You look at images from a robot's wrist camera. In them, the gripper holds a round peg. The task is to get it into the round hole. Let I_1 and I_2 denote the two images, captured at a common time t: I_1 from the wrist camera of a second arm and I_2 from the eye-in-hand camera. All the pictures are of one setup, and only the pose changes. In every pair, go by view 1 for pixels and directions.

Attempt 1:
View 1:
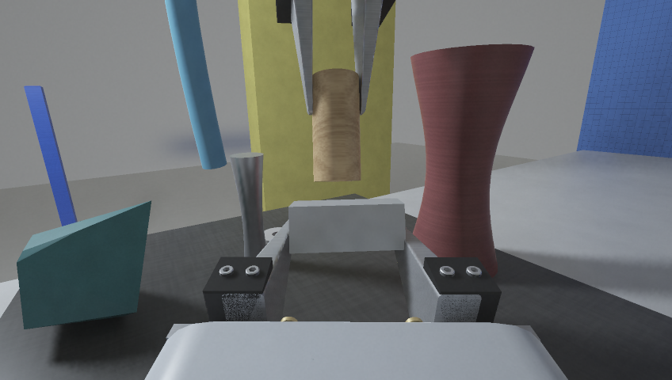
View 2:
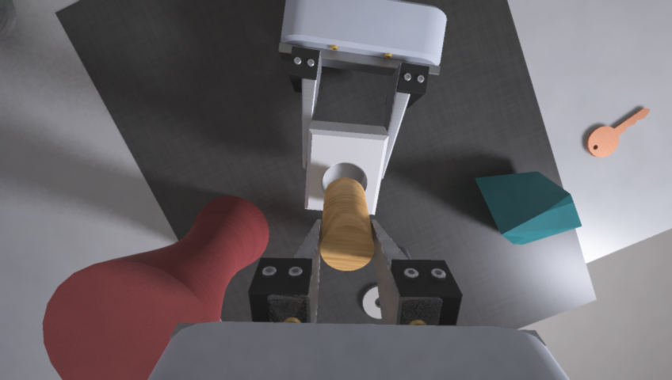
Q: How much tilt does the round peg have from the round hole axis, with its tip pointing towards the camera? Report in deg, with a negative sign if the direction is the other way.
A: -3
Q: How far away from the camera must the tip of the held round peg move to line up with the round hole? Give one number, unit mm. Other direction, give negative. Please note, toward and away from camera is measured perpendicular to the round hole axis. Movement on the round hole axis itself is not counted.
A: -3.7
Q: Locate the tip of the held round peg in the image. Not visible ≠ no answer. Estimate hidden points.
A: [337, 181]

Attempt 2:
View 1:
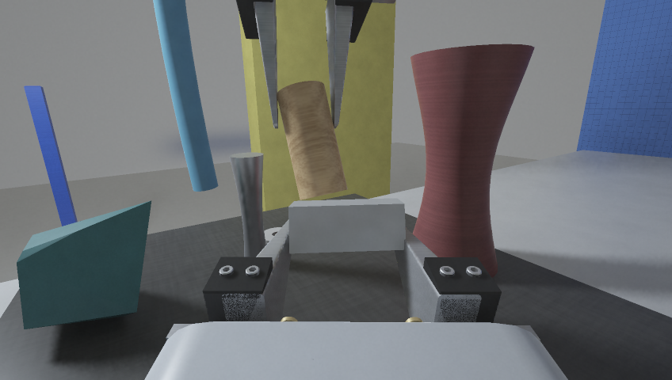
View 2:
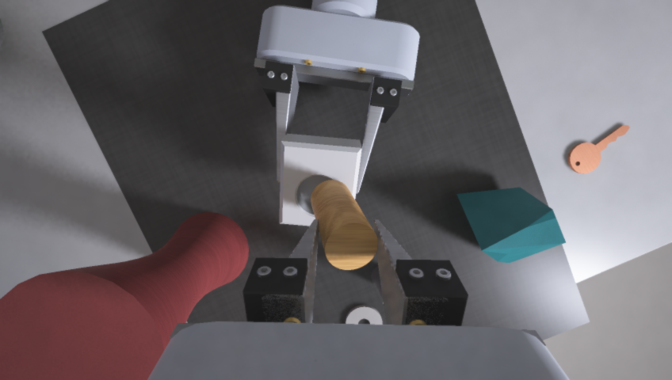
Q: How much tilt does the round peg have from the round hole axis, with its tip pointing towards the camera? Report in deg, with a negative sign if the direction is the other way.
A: -2
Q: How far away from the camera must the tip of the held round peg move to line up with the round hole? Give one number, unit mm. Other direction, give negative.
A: 1.0
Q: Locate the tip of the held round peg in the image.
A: [323, 194]

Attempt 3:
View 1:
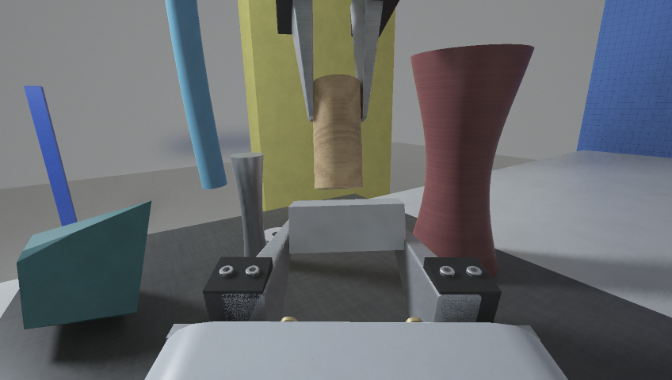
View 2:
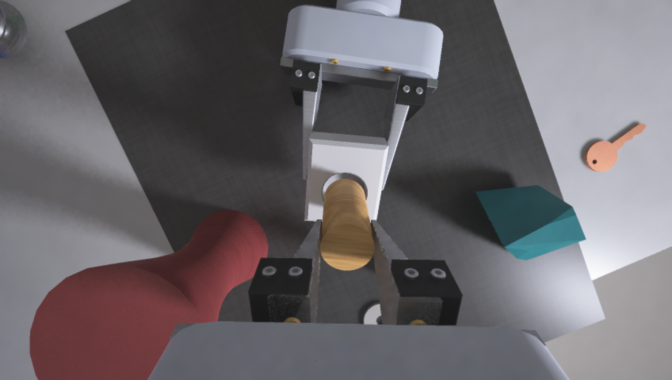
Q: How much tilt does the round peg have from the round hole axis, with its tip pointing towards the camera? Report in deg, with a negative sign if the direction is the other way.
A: 0
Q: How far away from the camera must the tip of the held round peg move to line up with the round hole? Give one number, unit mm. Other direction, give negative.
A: 0.0
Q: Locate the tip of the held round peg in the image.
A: [339, 188]
